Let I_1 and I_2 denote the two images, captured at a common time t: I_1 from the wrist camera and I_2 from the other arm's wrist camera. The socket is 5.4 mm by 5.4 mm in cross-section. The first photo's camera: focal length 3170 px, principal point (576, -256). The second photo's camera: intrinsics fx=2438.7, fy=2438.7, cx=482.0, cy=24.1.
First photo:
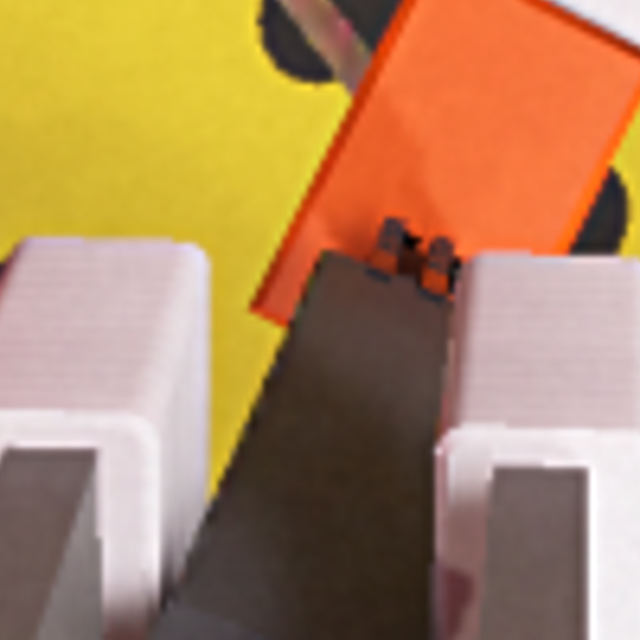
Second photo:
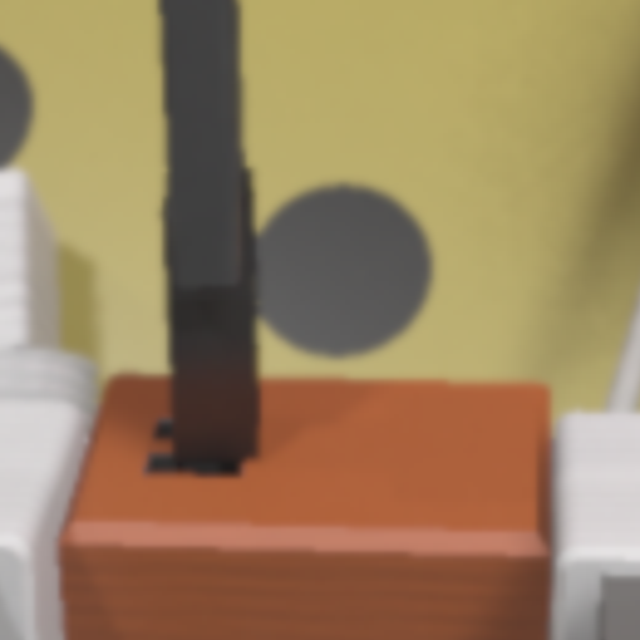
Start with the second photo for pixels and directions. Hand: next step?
Turn the held fitting 5° clockwise, as seen from its tail end. Shift the held fitting 1.2 mm left and 0.5 mm closer to the camera. Then guide it straight in.
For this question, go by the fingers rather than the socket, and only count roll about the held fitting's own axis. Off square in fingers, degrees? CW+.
+20°
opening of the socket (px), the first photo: (410, 280)
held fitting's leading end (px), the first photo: (408, 261)
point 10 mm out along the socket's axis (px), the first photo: (401, 314)
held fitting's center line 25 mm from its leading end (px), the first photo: (382, 350)
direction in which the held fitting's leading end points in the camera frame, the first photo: [0.01, -0.04, 1.00]
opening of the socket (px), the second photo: (198, 447)
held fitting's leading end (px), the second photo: (218, 439)
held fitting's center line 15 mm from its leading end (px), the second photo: (209, 213)
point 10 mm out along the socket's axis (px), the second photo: (192, 299)
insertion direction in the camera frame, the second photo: [-0.01, 0.91, 0.41]
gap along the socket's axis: 0.2 mm
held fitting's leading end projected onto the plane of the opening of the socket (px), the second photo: (218, 441)
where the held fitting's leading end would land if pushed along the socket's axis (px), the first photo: (408, 261)
